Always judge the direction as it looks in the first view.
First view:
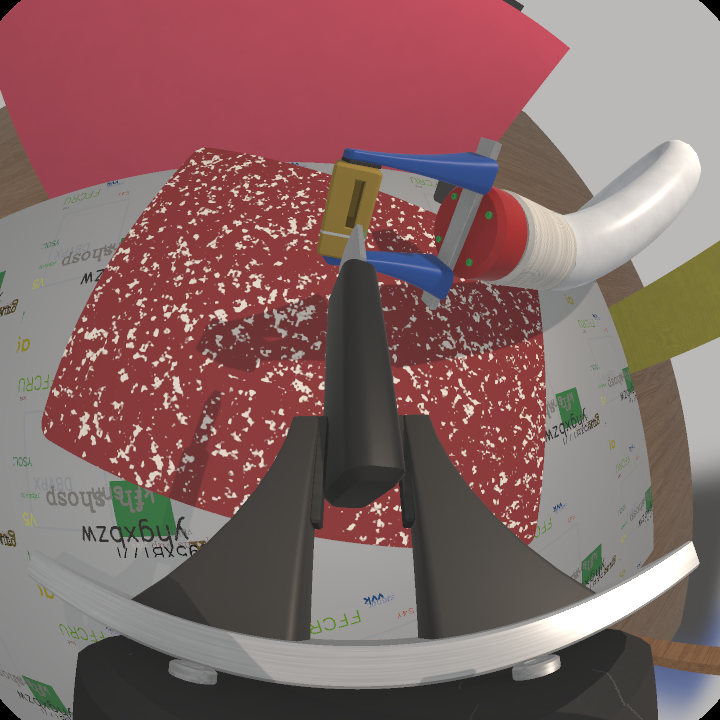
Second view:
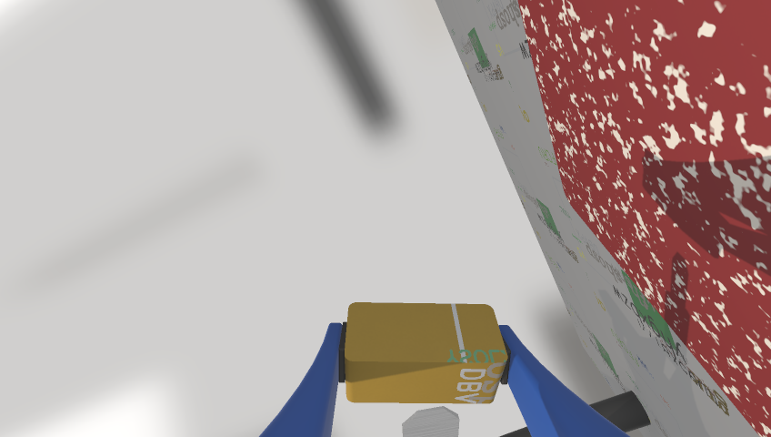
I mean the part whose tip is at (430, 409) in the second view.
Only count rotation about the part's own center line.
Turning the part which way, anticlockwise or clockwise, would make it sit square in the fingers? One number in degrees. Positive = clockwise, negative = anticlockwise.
-22
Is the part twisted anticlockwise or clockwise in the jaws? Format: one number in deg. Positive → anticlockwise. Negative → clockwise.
-22
